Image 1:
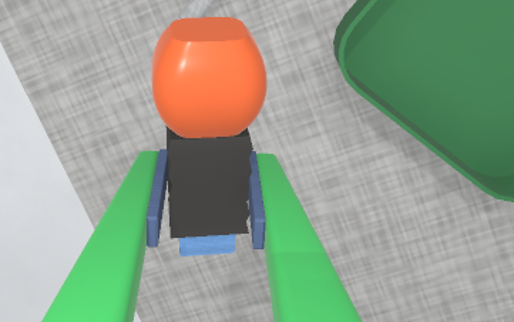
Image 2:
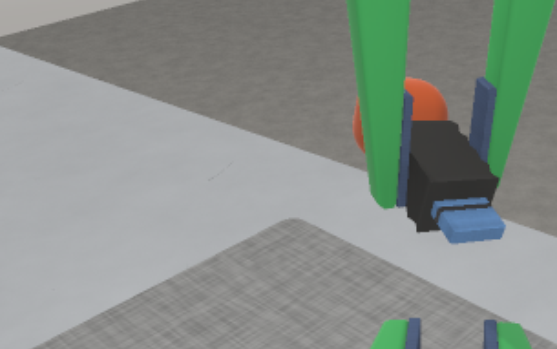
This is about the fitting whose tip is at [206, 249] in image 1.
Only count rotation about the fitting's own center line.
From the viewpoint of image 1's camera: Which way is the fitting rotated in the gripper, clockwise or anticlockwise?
anticlockwise
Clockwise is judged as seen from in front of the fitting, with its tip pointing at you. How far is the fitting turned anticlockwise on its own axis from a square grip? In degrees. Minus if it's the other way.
-6
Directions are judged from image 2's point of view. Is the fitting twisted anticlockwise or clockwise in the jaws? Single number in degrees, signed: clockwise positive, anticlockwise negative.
6
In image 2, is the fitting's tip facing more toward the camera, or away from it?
toward
